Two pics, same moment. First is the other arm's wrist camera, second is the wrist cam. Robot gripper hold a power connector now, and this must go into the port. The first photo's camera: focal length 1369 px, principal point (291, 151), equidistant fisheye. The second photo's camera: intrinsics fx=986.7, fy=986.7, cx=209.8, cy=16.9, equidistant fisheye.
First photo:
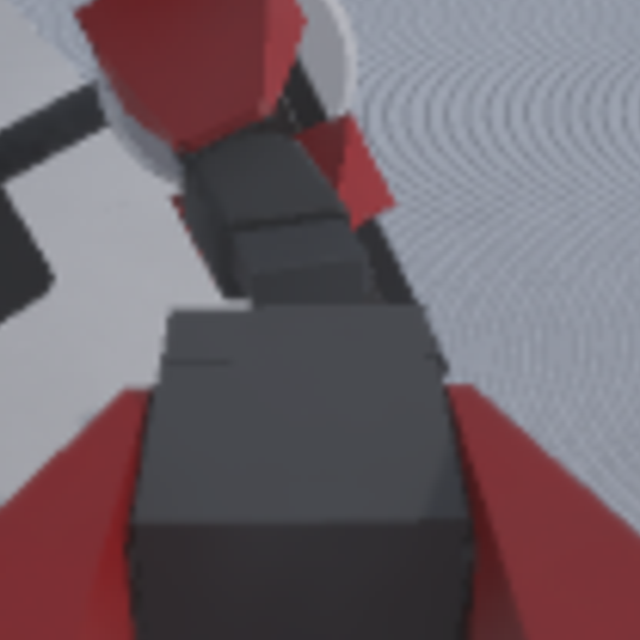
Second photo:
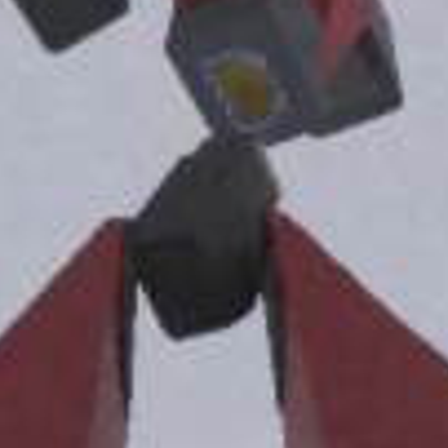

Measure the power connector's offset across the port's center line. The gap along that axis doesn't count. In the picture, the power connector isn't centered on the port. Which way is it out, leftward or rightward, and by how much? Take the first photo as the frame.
Rightward, 1.7 mm

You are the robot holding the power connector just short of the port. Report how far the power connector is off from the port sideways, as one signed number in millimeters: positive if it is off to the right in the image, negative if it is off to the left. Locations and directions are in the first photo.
+1.7 mm

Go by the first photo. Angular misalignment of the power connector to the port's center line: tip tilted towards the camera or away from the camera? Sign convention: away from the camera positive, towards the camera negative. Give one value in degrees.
4

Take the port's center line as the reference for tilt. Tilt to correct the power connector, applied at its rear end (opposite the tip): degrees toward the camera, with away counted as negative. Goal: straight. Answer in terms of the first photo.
-4°

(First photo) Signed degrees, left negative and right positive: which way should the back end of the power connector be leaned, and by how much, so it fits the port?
+16°

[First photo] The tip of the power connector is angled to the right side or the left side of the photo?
It is angled to the right side.
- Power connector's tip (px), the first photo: (310, 295)
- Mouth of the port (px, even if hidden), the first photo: (298, 390)
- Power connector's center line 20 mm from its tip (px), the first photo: (270, 228)
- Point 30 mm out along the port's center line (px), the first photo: (297, 277)
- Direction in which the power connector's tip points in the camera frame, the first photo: [0.28, 0.39, -0.88]
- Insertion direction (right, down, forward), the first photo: [0.00, 0.36, -0.93]
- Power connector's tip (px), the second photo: (246, 171)
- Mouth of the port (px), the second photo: (247, 89)
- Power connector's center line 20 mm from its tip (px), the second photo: (218, 220)
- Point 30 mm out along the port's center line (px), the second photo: (240, 182)
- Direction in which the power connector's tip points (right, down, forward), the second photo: [0.25, -0.24, 0.94]
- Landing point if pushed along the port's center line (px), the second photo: (251, 95)
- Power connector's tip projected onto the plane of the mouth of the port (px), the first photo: (313, 390)
